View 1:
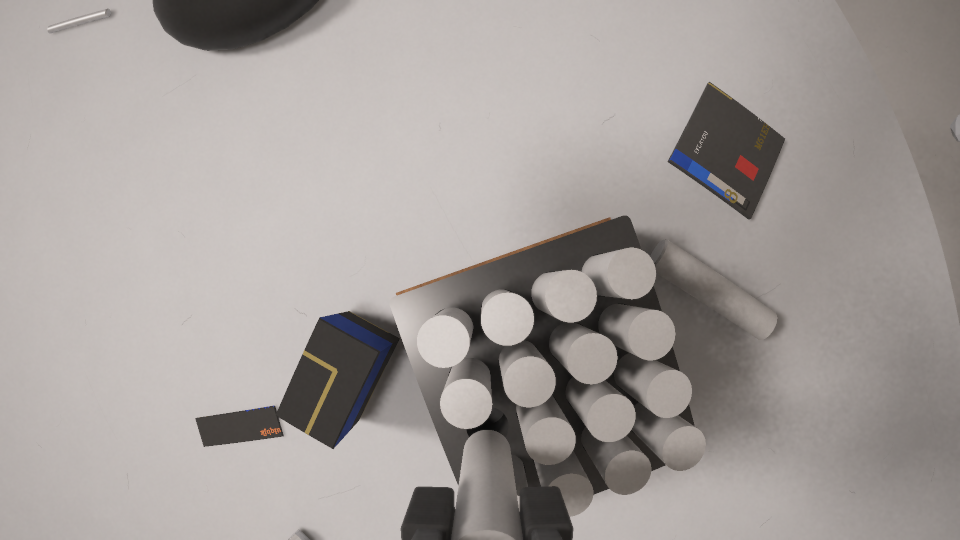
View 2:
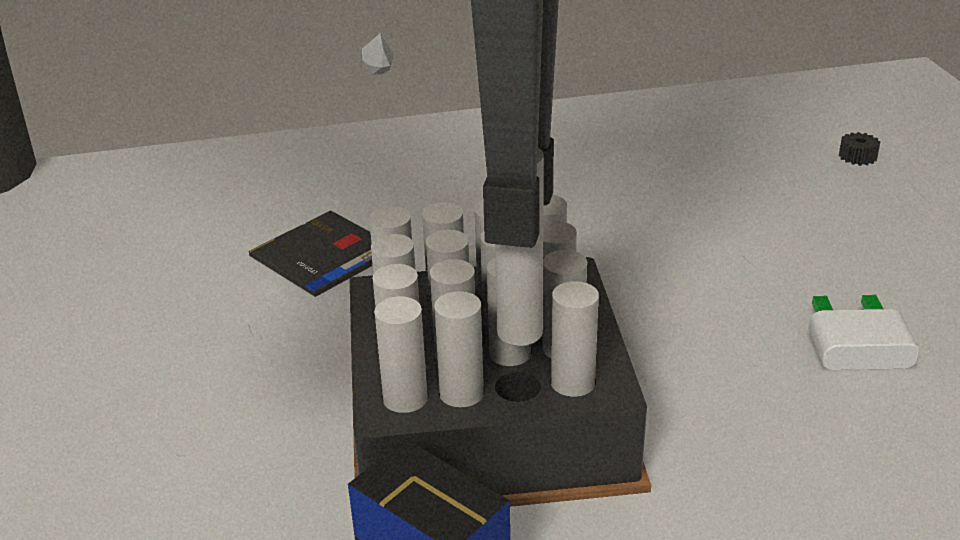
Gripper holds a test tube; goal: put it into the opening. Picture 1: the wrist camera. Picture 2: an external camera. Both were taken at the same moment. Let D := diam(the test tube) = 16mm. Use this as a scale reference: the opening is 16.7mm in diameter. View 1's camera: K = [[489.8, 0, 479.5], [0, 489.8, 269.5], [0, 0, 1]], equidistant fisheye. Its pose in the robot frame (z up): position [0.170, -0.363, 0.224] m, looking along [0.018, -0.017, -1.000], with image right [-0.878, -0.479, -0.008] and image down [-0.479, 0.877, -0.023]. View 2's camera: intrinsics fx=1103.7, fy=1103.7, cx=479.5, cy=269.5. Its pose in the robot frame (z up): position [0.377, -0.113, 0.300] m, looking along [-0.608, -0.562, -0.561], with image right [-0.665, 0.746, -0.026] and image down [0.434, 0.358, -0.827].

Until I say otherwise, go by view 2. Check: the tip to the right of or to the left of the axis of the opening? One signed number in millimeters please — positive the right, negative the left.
1.0
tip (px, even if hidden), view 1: [487, 450]
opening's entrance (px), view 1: [487, 427]
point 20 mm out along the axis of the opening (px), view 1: [487, 443]
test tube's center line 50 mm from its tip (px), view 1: [487, 517]
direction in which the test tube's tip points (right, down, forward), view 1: [0.01, 0.02, 1.00]
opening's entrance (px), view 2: [517, 386]
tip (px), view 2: [519, 333]
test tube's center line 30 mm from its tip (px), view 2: [519, 263]
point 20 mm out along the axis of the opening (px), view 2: [517, 343]
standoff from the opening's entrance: 24.8 mm
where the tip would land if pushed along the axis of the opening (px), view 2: [520, 387]
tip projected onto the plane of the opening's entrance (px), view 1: [486, 429]
